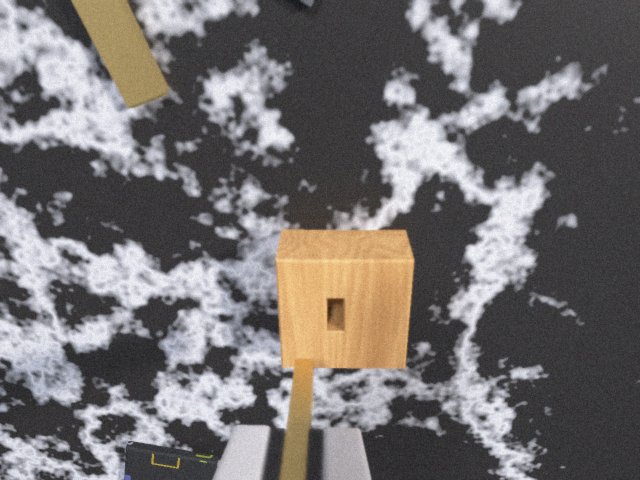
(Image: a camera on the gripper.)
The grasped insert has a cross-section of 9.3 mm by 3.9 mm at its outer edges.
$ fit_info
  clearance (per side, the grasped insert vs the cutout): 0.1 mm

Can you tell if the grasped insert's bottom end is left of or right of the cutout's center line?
left
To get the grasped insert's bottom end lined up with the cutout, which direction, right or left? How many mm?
right, 7 mm
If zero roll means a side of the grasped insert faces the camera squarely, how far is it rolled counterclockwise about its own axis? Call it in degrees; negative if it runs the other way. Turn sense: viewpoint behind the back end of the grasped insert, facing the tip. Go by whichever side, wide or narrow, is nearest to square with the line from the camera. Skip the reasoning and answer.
4
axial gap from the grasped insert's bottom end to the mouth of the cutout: 16 mm
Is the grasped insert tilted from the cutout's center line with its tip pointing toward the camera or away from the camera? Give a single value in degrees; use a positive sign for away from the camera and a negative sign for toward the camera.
8
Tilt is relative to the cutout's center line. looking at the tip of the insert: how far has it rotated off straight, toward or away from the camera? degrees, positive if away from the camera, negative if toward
+8°
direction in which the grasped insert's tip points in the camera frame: [0.02, -0.31, 0.95]
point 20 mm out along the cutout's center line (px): (335, 373)
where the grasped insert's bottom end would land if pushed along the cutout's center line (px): (308, 330)
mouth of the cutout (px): (335, 315)
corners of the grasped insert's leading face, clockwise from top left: (298, 359), (310, 359), (310, 391), (298, 391)
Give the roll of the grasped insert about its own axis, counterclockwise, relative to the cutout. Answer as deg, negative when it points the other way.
-1
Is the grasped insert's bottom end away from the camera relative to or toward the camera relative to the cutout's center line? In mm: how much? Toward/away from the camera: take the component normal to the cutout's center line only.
away, 5 mm
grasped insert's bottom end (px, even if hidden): (304, 375)
